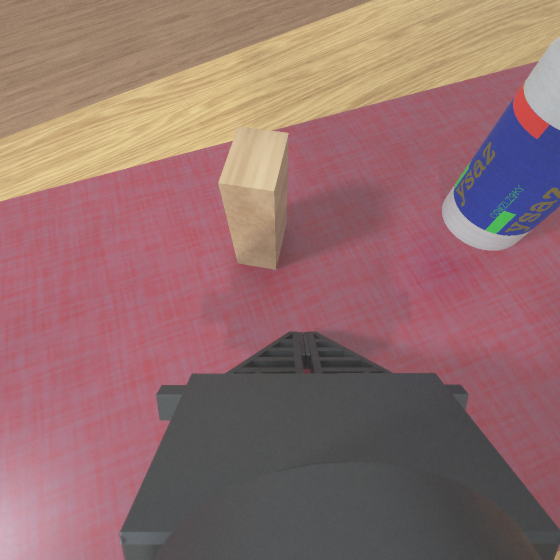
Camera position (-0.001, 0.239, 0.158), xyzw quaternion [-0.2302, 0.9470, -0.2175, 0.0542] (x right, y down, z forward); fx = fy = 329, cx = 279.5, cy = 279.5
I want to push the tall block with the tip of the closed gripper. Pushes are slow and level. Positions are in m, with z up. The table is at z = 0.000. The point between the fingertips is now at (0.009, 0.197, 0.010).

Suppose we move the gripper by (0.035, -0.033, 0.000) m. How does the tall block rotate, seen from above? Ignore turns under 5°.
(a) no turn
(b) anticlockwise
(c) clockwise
a
